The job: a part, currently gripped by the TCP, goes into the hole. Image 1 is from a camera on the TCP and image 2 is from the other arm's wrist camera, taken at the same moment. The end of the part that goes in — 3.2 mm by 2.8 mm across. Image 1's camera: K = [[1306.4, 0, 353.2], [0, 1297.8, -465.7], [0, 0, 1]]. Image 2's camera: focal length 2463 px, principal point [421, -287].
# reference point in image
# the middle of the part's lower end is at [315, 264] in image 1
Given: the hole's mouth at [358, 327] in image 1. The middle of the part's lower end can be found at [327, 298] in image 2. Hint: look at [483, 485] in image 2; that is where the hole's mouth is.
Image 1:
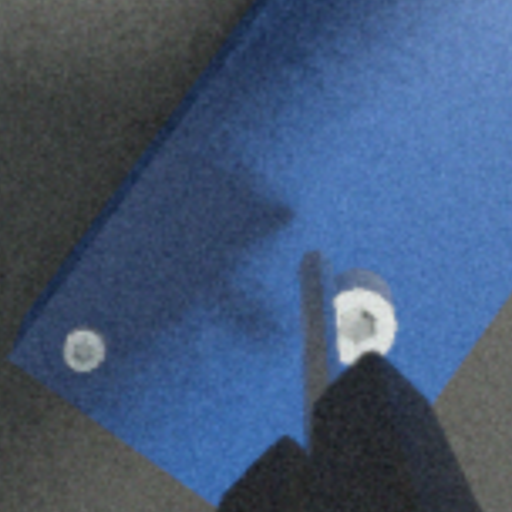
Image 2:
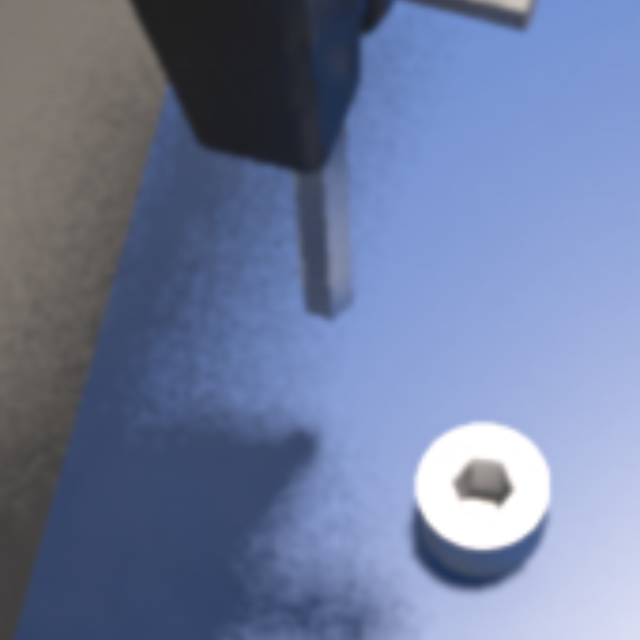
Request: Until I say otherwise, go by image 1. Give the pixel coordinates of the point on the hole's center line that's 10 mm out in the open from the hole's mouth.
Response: [362, 392]
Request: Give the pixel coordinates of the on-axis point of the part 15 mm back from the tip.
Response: [321, 367]
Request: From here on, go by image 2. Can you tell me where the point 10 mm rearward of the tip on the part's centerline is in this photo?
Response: [321, 201]
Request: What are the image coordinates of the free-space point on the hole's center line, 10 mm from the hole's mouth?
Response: [480, 397]
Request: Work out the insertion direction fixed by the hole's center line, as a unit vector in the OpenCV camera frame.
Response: [0.03, 0.70, 0.71]
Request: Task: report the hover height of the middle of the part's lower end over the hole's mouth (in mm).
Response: 8.1 mm
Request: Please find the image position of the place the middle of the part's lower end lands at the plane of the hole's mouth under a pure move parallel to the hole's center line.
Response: [335, 370]
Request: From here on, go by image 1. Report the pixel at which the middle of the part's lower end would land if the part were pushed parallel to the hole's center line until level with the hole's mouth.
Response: [314, 219]
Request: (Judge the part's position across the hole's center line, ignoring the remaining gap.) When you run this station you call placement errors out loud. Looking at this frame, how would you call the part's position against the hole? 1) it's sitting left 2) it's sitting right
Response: 1
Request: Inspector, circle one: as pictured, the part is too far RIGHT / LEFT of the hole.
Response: Left
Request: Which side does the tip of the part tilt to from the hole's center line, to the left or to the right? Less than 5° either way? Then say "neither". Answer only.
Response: neither
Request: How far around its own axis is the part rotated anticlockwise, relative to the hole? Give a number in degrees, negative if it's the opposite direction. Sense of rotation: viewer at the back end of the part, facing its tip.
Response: -9
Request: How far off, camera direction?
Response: 10.8 mm too close to the camera.
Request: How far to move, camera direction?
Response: 10.8 mm away from the camera.
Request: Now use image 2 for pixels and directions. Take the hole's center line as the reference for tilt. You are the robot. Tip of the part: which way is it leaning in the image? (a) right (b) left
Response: b
